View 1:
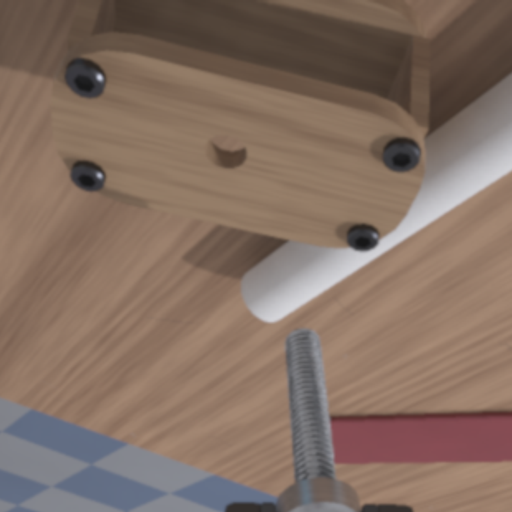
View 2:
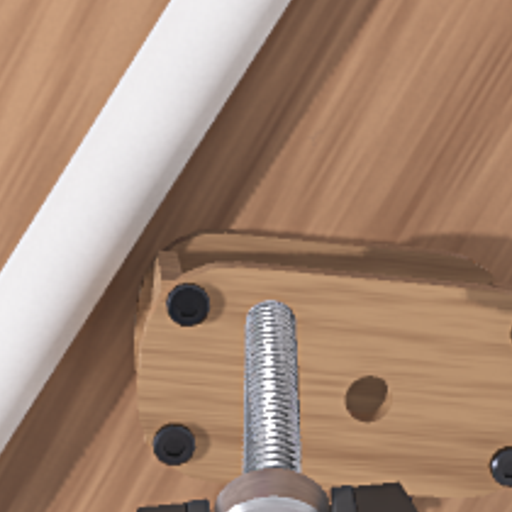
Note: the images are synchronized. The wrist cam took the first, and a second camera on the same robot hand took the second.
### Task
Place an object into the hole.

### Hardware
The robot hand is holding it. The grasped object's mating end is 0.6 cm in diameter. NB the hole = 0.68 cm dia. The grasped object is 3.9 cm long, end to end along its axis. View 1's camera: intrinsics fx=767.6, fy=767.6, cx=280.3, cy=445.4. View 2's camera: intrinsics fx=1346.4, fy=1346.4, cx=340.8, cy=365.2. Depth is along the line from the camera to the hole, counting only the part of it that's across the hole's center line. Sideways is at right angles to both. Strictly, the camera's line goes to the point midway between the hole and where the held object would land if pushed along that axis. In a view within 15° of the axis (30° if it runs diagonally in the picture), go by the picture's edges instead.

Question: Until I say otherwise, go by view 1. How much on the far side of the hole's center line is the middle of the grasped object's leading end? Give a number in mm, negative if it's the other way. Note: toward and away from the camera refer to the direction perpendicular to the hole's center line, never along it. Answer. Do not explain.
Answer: 17.0
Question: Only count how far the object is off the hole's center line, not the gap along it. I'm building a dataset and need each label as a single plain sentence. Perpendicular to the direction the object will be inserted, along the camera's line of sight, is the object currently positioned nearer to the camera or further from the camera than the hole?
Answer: It is positioned further from the camera.
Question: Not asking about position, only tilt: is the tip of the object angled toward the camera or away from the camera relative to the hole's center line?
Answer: Away
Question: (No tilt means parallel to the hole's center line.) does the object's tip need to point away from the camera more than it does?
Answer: no
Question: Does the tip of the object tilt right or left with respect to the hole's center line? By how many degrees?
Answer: Left, 6°
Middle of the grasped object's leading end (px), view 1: (302, 341)
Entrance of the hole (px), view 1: (225, 152)
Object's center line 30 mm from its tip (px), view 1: (315, 478)
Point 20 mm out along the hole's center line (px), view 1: (208, 252)
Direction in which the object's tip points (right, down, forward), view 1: [-0.04, -0.73, 0.68]
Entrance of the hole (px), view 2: (369, 399)
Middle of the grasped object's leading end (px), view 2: (270, 320)
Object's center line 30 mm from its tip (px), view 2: (272, 483)
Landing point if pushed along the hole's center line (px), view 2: (252, 280)
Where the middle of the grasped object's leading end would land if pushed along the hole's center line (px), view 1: (312, 238)
